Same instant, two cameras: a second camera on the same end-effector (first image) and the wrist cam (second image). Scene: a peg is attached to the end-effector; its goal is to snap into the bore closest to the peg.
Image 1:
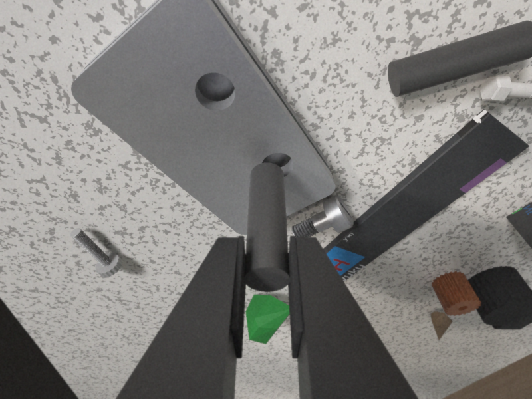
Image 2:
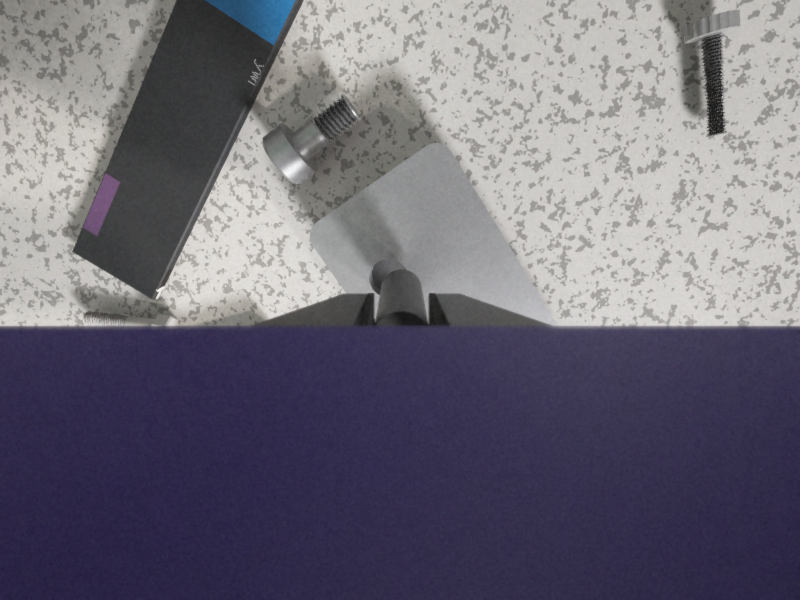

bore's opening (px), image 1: (277,166)
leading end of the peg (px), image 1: (267,175)
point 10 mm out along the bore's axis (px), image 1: (279,181)
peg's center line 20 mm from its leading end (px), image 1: (267,212)
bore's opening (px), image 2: (388,278)
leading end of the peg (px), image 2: (401,289)
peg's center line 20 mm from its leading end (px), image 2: (401,306)
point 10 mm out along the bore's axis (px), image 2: (385,285)
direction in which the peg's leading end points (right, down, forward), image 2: [0.00, -0.27, 0.96]
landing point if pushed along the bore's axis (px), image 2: (403,283)
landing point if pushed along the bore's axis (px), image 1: (265,163)
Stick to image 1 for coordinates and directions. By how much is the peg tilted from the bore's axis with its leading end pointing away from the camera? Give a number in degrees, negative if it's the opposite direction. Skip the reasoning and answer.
+1
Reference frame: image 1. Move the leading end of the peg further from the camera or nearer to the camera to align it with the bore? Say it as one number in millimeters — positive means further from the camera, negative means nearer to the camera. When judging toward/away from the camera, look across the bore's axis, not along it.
+2.3
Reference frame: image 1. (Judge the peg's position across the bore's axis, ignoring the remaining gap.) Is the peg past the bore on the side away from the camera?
No
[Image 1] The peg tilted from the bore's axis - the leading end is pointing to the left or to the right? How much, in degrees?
4 degrees right
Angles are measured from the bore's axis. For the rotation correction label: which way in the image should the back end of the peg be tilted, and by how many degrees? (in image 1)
Right, 4°
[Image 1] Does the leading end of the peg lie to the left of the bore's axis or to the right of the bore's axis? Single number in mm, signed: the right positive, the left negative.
-4.7
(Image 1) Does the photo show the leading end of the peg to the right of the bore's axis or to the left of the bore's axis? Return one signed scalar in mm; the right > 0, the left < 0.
-4.7
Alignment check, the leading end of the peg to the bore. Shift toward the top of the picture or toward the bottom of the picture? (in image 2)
up
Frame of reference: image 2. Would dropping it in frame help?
No
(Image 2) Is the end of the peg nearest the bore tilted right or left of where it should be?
left
